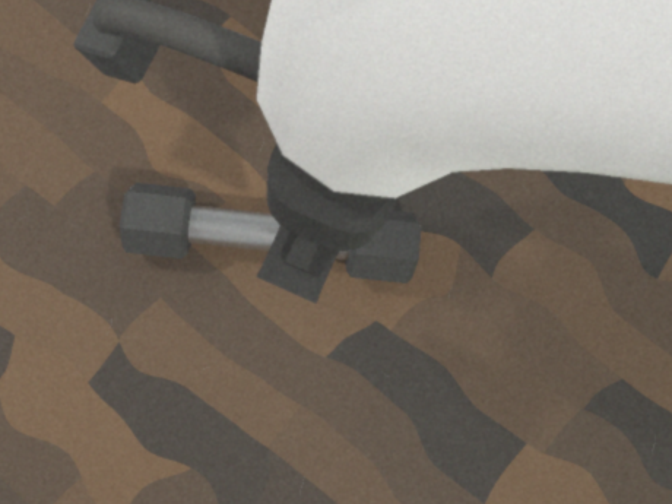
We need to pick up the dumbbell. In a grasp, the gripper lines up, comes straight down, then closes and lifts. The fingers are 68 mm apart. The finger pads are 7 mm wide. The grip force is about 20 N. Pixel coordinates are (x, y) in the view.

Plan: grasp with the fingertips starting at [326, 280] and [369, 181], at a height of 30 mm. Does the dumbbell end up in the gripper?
No
